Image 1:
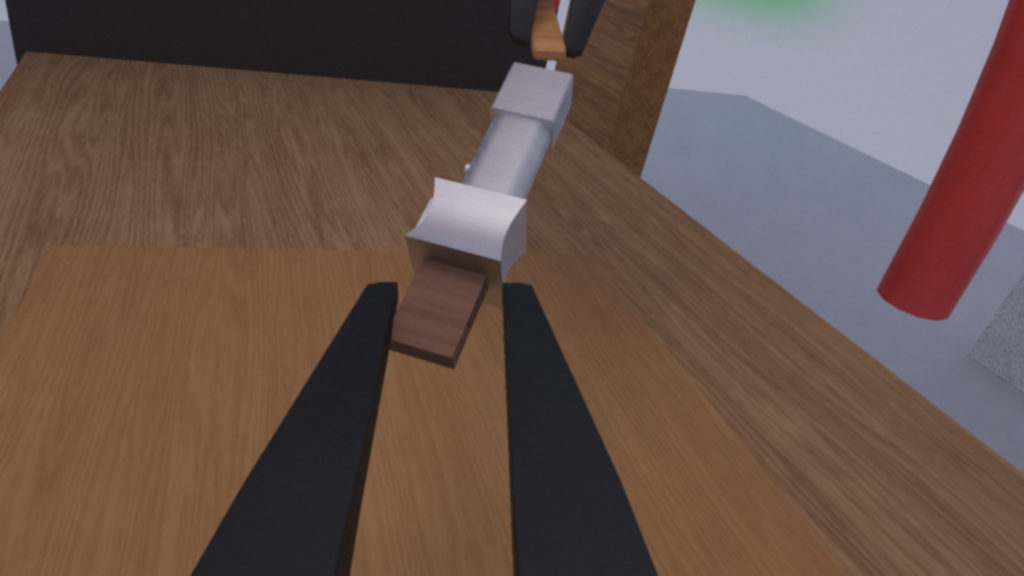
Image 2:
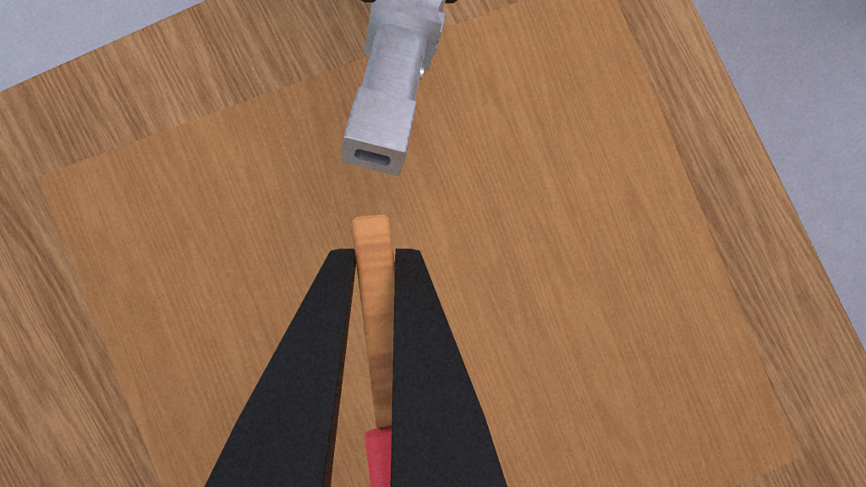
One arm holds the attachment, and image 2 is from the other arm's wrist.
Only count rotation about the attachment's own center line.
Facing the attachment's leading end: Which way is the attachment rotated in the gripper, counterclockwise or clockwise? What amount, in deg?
clockwise, 3.3°
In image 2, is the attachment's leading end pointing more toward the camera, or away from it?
toward
